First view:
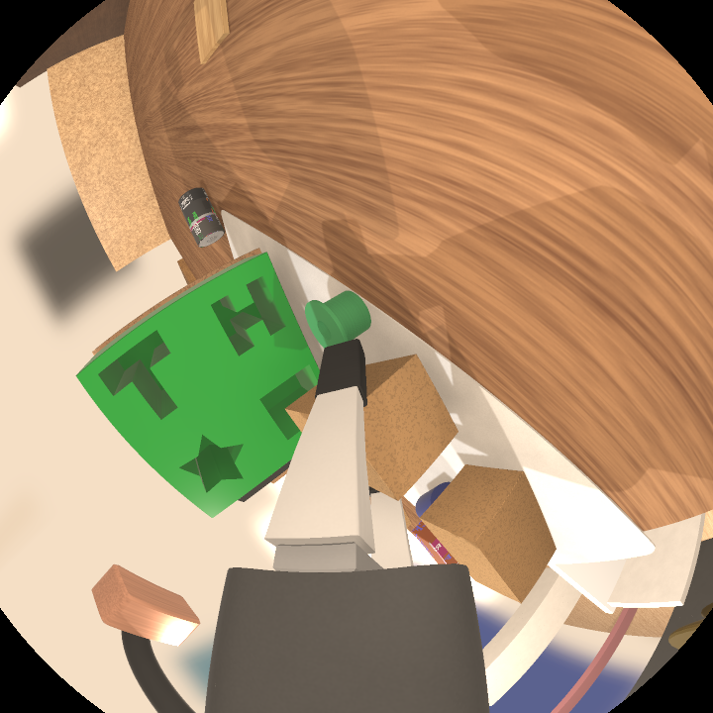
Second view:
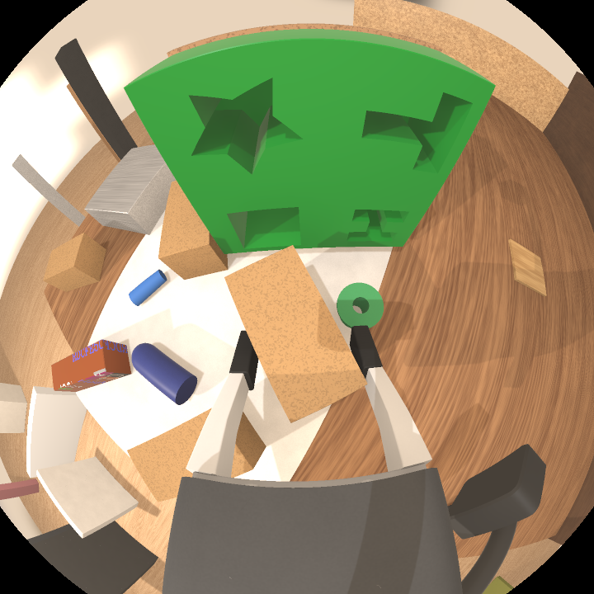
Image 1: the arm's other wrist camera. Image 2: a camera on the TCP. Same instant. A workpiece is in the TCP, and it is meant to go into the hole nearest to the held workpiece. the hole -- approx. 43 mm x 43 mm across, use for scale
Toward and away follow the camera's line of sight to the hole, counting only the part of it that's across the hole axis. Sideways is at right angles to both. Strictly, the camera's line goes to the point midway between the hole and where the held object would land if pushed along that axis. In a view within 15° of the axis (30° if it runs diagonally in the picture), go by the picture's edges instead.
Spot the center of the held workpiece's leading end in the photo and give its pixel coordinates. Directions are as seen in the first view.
(328, 415)
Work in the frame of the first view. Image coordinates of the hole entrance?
(297, 403)
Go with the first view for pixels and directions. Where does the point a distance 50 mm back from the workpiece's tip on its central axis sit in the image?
(365, 421)
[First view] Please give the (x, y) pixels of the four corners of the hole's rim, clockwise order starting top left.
(259, 399), (309, 364), (330, 407), (287, 440)
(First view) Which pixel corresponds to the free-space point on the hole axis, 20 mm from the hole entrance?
(311, 415)
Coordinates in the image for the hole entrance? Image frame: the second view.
(267, 230)
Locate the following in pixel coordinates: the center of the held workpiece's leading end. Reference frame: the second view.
(264, 274)
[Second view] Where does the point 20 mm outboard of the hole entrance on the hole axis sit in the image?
(266, 256)
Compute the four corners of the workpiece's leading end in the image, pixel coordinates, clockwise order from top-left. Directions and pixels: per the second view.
(224, 277), (292, 244), (295, 273), (243, 298)
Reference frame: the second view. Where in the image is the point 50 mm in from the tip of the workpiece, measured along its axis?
(299, 346)
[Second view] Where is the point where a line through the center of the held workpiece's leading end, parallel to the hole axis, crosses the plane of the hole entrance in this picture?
(265, 237)
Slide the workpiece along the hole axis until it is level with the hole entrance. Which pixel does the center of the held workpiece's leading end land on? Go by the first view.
(307, 399)
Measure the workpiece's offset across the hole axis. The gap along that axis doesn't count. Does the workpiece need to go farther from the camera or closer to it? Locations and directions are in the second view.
Closer to the camera, by 8.6 mm.
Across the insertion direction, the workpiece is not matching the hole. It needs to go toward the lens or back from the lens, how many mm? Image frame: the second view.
Toward the lens, 8.6 mm.
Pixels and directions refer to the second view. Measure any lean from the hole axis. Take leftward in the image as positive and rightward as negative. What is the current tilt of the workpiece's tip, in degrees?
24°
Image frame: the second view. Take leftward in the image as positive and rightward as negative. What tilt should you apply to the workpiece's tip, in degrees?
-24°
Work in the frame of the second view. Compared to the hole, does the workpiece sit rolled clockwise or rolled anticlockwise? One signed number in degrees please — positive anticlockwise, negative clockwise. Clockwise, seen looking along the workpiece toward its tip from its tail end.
0
